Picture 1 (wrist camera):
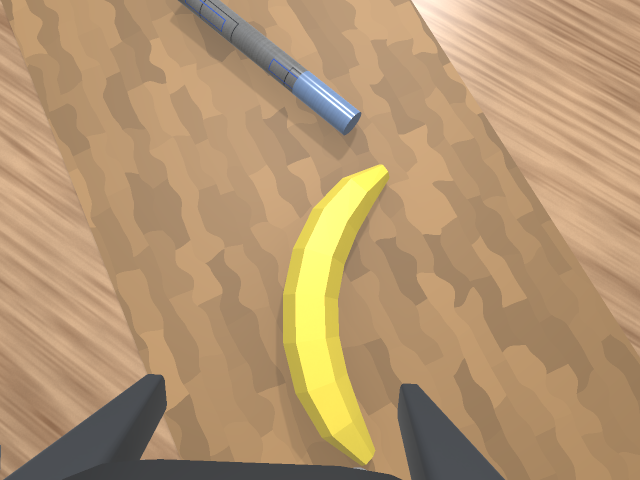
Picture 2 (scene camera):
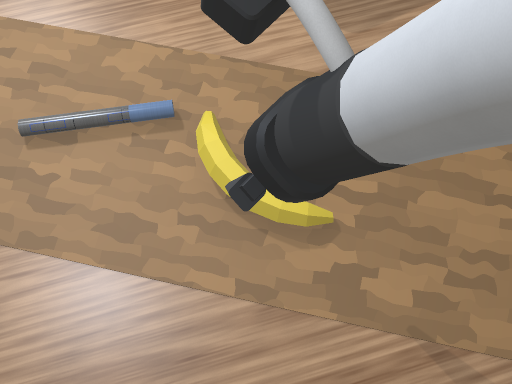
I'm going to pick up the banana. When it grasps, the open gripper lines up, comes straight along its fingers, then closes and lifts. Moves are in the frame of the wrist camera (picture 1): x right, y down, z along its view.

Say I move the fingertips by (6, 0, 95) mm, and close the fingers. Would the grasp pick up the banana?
Yes
